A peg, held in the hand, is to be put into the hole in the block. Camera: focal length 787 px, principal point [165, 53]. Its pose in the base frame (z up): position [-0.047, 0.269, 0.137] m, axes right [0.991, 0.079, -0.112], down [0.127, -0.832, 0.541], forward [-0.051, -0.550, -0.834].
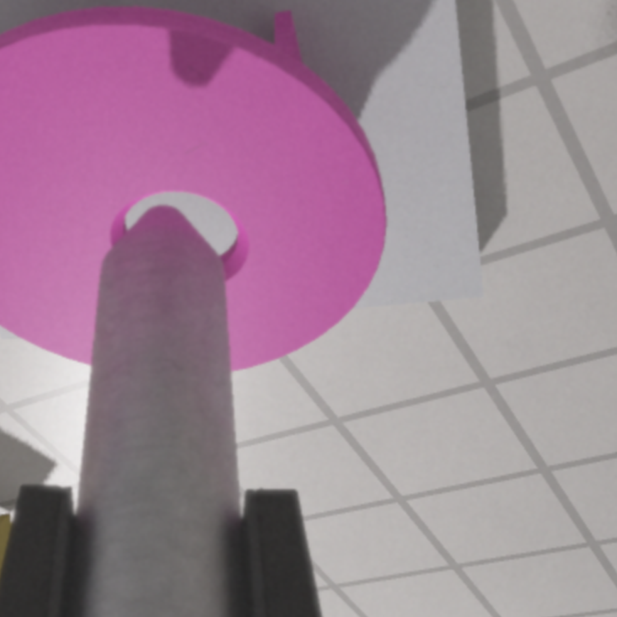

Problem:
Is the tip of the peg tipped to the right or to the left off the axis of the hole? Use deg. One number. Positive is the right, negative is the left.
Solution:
-6
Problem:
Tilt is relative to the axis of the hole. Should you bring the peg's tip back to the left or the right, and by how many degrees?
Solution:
The right, 6°
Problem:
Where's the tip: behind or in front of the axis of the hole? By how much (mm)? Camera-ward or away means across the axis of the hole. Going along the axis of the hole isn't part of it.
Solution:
In front, 16.3 mm
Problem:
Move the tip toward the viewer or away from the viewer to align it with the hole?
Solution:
Away
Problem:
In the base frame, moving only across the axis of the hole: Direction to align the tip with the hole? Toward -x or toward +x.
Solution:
+x
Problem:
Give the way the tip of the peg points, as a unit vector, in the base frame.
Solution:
[-0.10, 0.00, -0.99]
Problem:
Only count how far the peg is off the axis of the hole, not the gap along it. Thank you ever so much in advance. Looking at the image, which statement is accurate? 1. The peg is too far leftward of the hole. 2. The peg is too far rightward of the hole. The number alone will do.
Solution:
1
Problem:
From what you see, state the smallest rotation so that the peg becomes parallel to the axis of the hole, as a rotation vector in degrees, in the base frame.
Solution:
[0, -6, 0]
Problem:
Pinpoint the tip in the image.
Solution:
[163, 220]
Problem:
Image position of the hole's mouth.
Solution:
[178, 243]
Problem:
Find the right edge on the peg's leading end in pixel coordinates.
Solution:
[184, 222]
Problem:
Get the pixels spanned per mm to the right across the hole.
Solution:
5.6
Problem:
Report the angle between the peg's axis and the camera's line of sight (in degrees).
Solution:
45°
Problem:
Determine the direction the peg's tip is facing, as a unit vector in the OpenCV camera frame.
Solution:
[0.01, -0.55, 0.84]
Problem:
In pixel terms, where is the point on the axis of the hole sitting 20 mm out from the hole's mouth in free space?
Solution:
[166, 338]
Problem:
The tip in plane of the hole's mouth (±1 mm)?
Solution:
No
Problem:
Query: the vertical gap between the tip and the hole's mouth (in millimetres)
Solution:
11.2 mm
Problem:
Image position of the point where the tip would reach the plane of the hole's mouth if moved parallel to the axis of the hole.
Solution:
[170, 172]
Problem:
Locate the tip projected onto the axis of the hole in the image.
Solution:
[172, 293]
